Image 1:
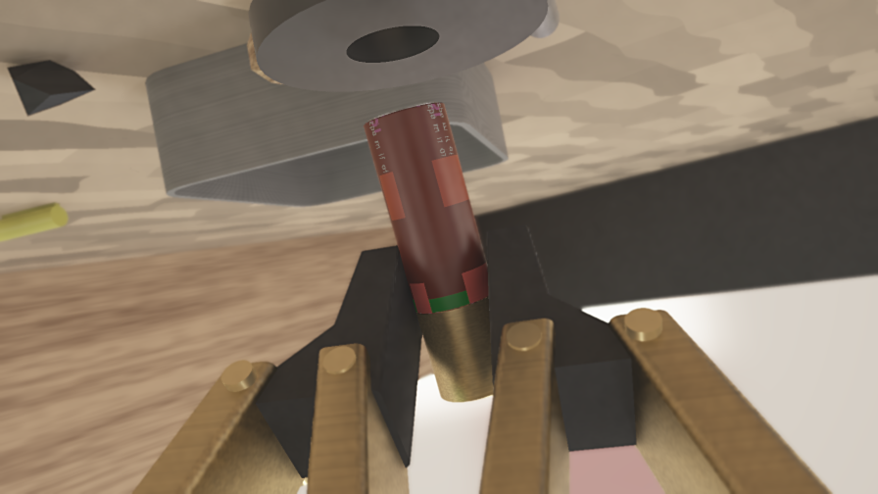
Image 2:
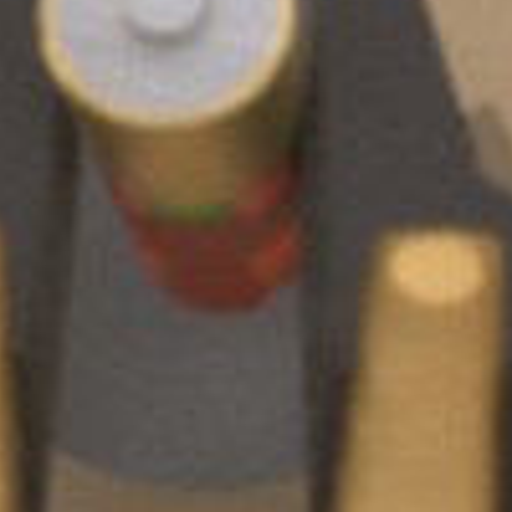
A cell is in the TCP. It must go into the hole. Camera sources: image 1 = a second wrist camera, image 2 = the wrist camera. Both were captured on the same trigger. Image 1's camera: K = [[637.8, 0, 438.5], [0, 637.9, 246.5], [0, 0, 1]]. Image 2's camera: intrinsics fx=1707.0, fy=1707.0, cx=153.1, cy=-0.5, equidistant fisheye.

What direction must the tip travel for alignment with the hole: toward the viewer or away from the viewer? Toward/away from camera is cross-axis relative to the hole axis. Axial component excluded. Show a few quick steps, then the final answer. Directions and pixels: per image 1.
Tip at [403, 113], hole at [393, 45]
Gap along the axis ≈ 12.6 mm
Pushed straight in, it lands at [389, 41]
Its miss has a component of 5.1 px toward the viewer
Scale that way ≈ 2.02 px/mm
Offset = 5.1 / 2.02 = 2.5 mm
=> Away
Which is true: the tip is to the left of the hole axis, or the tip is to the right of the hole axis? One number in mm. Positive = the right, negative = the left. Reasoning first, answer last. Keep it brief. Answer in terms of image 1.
Tip at [403, 113], hole at [393, 45]
Gap along the axis ≈ 12.6 mm
Pushed straight in, it lands at [389, 41]
Its miss has a component of 3.0 px to the left
Scale that way ≈ 5.77 px/mm
Offset = 3.0 / 5.77 = 0.5 mm
=> -0.5
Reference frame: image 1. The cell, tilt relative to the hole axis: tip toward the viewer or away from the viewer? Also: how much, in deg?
Toward, 7°
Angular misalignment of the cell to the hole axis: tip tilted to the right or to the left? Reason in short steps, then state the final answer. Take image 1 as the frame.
Tip at [403, 113]
50 mm back along its center line: [478, 387]
If it were straight, that would be at [460, 401]
The difference has a component of 21.6 px to the right
At about 5.75 px/mm, that's 21.6 / 5.75 = 3.8 mm
Its back end leans asin(3.8 / 50) = 4° that way, so its tip points to the left
=> Left
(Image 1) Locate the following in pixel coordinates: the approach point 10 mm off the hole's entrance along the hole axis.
[404, 101]
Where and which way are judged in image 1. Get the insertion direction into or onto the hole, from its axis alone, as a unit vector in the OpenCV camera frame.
[-0.19, -0.98, 0.02]
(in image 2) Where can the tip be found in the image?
[225, 232]
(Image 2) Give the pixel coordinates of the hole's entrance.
[227, 221]
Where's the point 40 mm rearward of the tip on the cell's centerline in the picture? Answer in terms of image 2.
[182, 66]
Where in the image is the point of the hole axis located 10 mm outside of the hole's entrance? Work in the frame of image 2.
[226, 206]
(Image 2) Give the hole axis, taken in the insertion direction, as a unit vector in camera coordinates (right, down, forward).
[0.06, 0.25, 0.97]
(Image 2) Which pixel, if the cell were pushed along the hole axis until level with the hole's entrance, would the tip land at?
[228, 248]
